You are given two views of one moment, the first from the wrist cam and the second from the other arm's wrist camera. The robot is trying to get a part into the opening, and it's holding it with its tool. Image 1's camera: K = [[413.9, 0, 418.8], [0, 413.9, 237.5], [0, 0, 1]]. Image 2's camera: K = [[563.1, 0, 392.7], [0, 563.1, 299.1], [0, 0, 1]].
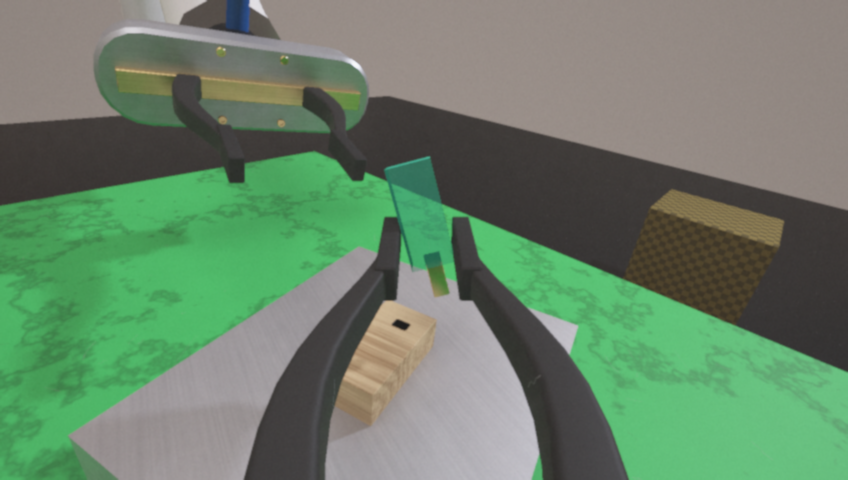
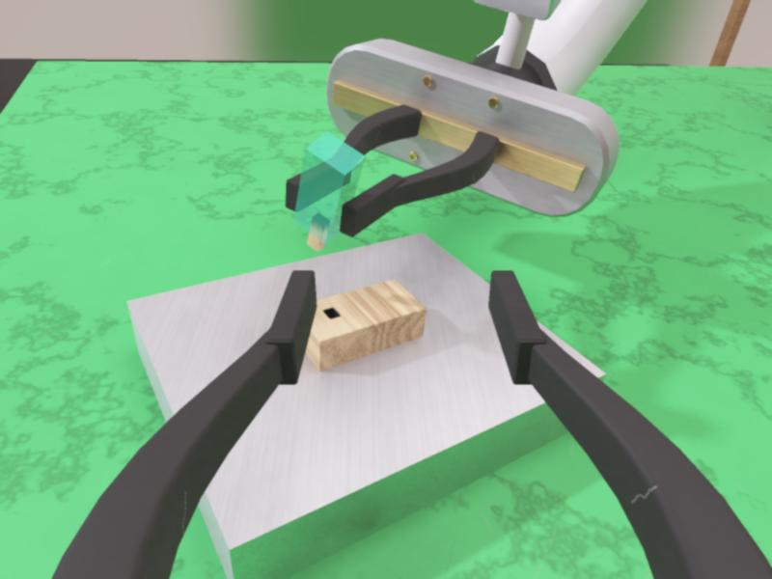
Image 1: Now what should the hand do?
Tilt the part's top 21 degrees right and 13 degrees closer to the camera, pivoting on its tip. Roll it 29 degrees clockwise, as seen from its top. Move the part 13.9 mm left and 7.0 mm farther from the camera. Then guide it straight in.
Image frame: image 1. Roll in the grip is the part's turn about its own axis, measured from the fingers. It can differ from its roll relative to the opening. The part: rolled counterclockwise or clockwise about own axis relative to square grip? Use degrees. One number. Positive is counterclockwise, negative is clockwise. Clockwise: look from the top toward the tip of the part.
-1
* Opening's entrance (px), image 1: x=401, y=324
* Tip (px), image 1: x=441, y=294
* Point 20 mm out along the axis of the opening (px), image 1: x=404, y=282
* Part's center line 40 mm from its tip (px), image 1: x=413, y=184
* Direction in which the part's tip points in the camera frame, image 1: [0.25, 0.94, 0.22]
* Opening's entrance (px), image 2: x=331, y=313
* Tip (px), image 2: x=315, y=244
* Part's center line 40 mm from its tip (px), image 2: x=332, y=169
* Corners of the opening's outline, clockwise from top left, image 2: x=322, y=310, x=333, y=307, x=341, y=316, x=330, y=319
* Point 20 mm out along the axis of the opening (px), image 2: x=332, y=268
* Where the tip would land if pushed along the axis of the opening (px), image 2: x=315, y=292
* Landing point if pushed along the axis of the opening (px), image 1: x=435, y=340
